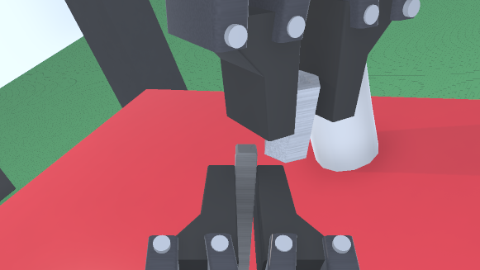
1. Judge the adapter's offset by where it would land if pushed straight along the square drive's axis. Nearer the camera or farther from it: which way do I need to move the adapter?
Farther from it.

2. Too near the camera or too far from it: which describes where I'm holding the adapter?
Too near the camera.

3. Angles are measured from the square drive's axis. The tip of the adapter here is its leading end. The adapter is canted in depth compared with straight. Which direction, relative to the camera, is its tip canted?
Away from the camera

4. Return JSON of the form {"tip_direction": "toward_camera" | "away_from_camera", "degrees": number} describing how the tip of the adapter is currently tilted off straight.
{"tip_direction": "away_from_camera", "degrees": 3}

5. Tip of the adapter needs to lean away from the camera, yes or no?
No

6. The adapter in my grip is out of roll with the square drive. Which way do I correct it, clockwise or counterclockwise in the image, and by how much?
Clockwise, by 25°.

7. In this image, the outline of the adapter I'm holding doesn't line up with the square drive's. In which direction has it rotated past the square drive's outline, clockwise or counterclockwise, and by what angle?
Counterclockwise, 25°.

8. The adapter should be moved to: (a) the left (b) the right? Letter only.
a

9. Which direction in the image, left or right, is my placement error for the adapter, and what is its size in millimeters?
Right, 11.3 mm
